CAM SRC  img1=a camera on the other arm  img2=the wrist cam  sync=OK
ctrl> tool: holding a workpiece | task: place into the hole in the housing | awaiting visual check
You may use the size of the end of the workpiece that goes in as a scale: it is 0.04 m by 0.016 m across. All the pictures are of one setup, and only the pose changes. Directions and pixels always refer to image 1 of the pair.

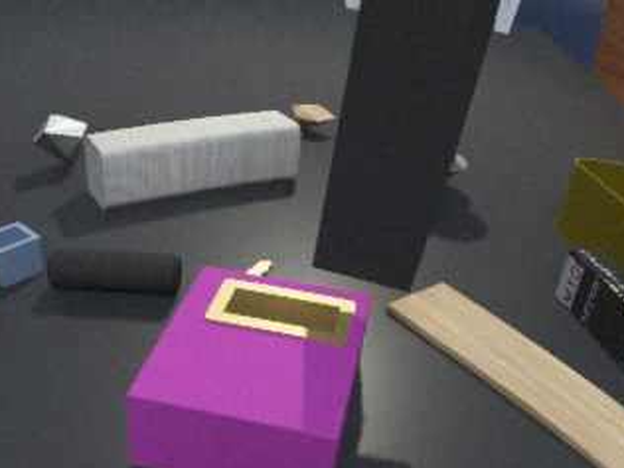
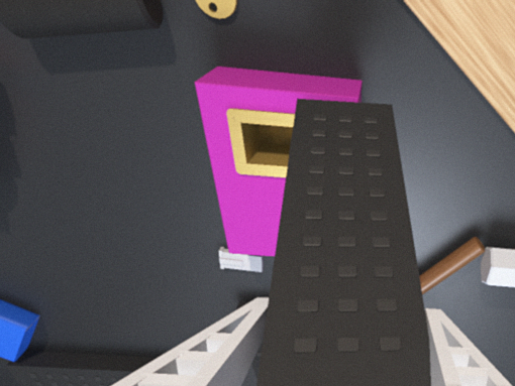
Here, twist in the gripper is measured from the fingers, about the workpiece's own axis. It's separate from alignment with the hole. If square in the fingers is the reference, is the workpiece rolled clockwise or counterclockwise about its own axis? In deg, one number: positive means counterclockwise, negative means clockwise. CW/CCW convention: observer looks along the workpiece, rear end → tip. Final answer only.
-1
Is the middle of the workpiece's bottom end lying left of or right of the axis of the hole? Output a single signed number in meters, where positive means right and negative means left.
0.0298
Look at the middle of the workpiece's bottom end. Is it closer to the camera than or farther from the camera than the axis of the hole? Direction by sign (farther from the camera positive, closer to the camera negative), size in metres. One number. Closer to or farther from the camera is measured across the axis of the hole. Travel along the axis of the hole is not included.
0.0172
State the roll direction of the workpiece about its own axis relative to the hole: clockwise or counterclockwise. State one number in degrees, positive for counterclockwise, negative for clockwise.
0
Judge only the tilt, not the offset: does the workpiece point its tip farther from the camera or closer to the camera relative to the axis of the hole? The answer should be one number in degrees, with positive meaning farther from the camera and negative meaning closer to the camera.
11
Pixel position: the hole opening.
(282, 309)
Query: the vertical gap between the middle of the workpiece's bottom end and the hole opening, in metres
0.0134 m

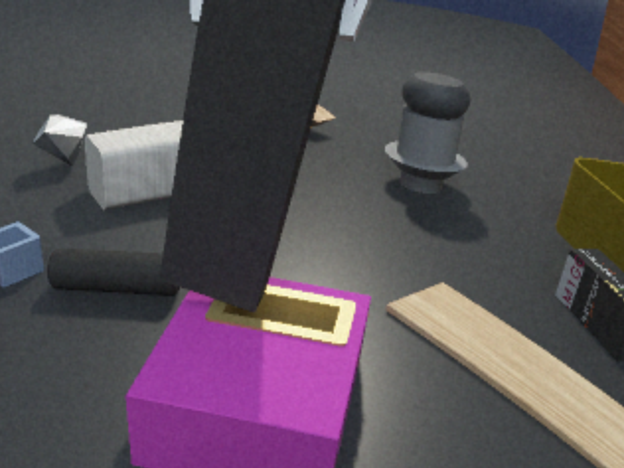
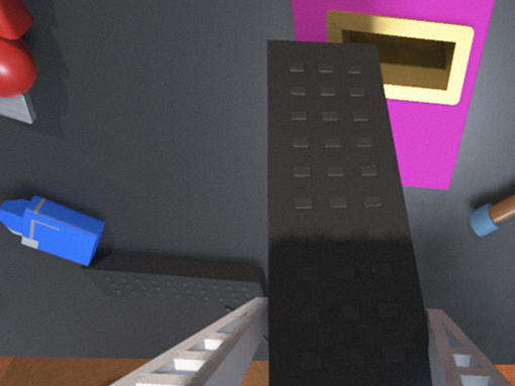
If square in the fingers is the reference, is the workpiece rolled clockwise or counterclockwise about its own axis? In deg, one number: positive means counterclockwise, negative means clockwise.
-3
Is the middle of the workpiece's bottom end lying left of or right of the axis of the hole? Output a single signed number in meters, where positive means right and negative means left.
-0.0281
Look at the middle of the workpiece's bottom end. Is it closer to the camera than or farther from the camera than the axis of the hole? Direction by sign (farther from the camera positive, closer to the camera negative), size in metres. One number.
0.0064
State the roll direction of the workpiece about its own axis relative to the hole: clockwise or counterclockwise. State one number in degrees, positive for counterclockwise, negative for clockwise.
-2
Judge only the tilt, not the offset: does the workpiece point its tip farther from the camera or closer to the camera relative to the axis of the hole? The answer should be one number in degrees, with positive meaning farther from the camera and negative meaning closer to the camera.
7
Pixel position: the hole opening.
(282, 309)
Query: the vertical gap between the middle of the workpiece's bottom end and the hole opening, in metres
0.0046 m

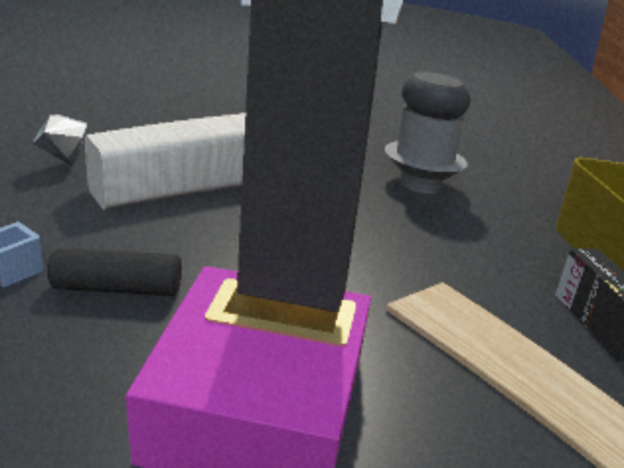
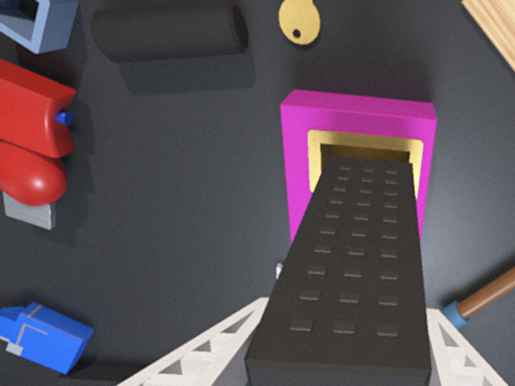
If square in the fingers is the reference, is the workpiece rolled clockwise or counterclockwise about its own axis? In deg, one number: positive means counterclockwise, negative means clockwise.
0
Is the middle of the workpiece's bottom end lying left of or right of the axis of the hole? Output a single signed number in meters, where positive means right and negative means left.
0.0029
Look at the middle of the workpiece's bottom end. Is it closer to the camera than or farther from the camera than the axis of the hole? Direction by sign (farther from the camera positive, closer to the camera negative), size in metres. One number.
-0.0010
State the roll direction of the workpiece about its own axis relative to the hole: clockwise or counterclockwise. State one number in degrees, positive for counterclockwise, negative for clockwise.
0
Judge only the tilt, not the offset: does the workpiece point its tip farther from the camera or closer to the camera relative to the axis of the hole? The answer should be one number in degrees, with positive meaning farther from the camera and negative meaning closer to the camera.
-1
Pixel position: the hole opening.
(282, 309)
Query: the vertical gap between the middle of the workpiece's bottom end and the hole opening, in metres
0.0079 m
